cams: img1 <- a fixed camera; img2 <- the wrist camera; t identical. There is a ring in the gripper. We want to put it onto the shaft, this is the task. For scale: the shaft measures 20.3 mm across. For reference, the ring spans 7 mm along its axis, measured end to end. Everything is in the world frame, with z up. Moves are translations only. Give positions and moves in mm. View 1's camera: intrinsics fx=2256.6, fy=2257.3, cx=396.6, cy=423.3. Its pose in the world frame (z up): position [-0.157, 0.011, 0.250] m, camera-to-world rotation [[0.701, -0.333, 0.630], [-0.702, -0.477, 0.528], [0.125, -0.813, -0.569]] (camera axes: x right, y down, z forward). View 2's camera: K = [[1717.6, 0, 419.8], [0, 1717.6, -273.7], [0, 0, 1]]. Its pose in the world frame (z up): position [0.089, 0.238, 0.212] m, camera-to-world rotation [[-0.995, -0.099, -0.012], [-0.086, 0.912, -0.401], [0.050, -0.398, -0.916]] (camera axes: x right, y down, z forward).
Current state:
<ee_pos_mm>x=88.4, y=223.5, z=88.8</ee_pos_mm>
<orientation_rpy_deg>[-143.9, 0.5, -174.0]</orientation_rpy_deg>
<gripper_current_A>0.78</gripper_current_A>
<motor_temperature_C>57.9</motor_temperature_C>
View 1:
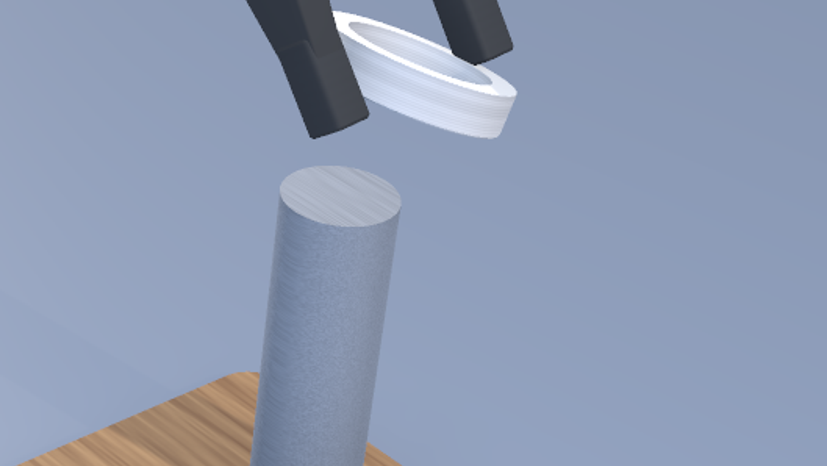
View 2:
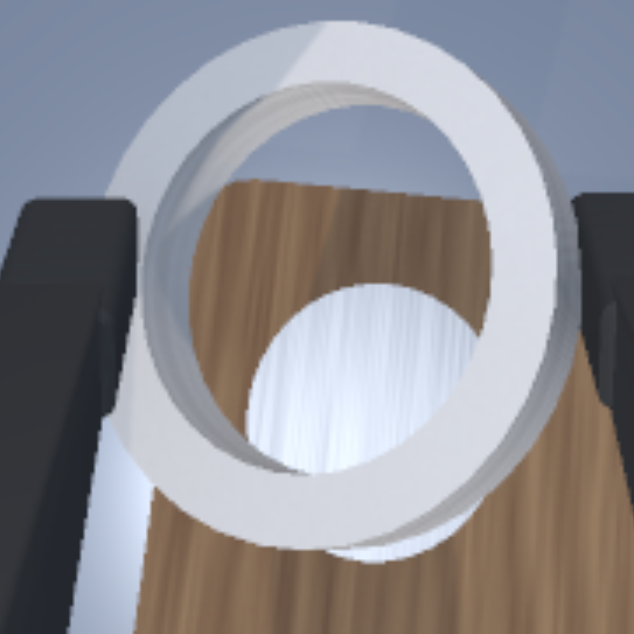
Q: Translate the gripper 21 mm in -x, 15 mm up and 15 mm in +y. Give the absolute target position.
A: x=67.4, y=238.5, z=103.8
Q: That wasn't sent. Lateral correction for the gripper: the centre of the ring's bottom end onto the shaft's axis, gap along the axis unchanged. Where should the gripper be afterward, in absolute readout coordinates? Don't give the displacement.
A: x=85.3, y=231.4, z=88.8
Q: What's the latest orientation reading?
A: [-143.9, 0.5, -174.0]
